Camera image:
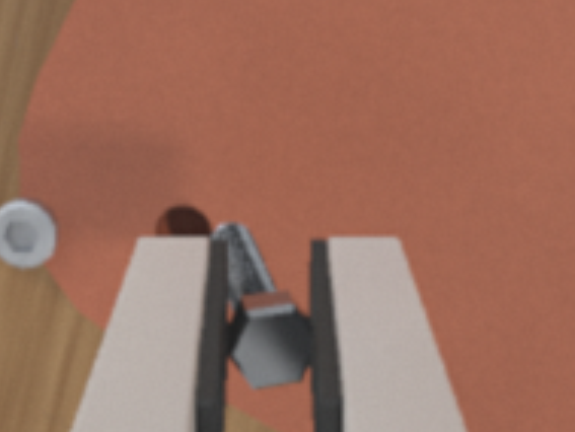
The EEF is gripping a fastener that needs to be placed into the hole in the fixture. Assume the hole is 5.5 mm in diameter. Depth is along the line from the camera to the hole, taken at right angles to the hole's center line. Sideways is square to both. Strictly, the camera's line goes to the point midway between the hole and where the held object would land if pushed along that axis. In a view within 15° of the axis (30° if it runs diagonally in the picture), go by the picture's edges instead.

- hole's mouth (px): [183, 233]
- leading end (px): [231, 242]
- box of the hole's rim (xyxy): [155, 205, 212, 262]
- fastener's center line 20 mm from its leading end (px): [269, 336]
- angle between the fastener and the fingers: 10°
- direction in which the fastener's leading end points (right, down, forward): [-0.15, -0.13, 0.98]
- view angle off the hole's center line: 21°
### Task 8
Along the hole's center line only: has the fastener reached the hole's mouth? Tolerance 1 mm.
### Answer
no
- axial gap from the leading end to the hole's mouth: 6.9 mm
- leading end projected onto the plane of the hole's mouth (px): [243, 219]
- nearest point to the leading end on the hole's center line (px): [168, 258]
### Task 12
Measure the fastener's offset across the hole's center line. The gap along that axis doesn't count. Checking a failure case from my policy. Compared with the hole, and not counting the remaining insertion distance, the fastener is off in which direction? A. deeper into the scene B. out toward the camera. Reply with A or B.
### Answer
B
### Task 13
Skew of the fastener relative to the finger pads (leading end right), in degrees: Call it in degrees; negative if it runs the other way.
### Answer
-10
